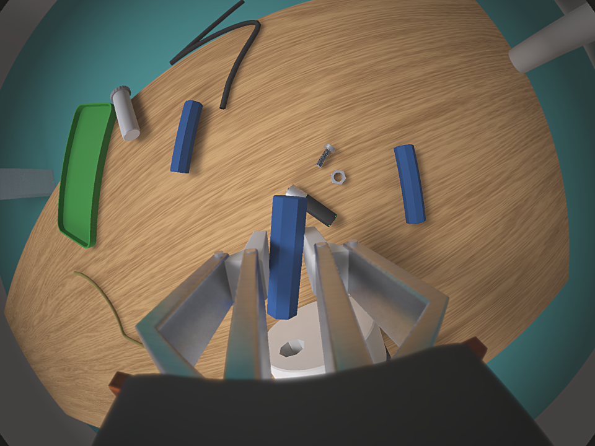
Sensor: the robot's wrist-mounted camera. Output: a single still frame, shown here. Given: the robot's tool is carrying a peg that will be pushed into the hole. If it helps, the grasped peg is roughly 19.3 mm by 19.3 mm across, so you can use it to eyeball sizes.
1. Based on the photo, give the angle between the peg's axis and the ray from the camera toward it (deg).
57°
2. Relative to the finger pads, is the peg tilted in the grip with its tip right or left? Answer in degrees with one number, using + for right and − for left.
-9
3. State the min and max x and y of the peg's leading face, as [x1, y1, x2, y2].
[267, 304, 295, 319]
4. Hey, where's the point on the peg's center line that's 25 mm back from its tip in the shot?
(284, 278)
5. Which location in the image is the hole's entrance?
(292, 347)
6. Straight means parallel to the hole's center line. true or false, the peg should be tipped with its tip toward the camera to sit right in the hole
true
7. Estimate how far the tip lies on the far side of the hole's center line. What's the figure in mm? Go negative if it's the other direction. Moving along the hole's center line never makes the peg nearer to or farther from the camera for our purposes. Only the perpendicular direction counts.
-11.5
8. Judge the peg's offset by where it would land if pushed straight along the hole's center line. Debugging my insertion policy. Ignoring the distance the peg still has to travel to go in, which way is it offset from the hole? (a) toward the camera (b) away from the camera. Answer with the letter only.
a
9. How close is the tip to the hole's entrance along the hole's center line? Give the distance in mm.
37.3 mm
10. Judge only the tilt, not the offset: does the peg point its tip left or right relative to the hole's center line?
left
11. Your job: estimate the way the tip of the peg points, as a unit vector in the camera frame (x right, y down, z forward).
[-0.08, 0.98, 0.18]
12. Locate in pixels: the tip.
(281, 311)
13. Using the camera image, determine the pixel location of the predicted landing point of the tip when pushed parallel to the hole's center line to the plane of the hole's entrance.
(302, 352)
